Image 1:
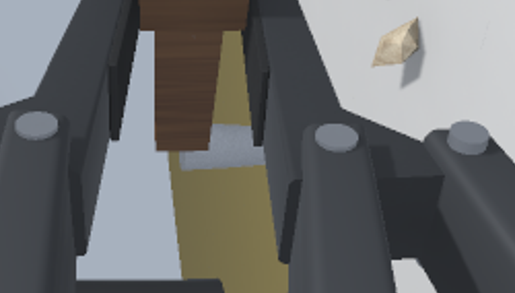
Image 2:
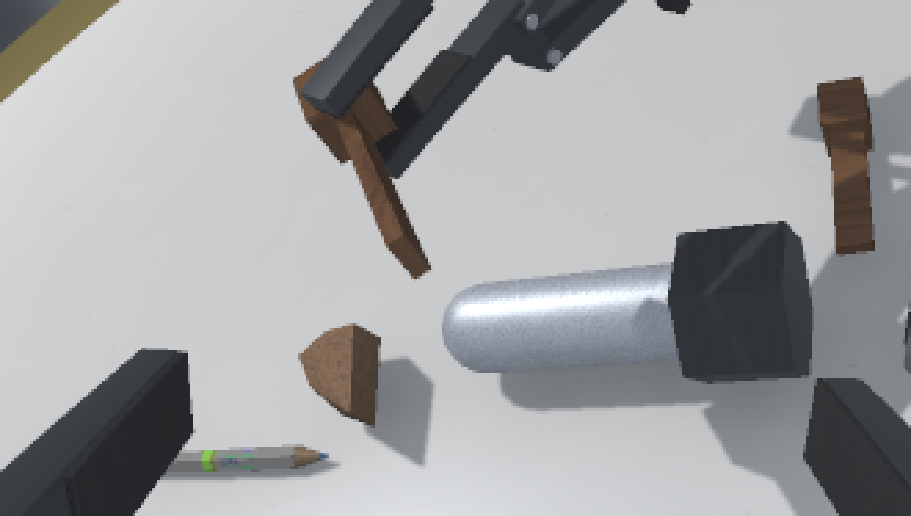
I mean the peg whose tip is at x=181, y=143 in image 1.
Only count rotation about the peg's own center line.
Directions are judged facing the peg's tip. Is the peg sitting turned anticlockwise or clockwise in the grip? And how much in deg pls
4 degrees clockwise
